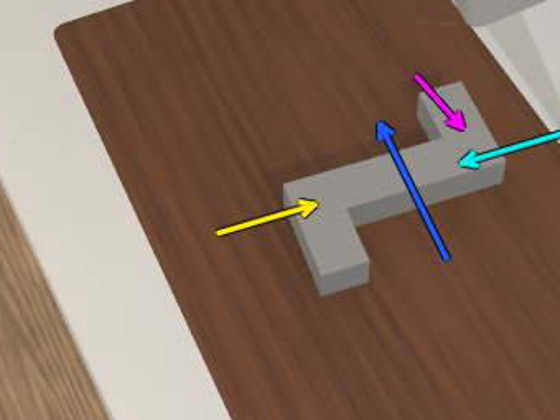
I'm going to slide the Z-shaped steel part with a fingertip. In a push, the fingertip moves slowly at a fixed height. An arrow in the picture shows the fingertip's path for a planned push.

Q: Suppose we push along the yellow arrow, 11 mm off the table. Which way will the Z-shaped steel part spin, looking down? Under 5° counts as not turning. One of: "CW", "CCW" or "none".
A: none
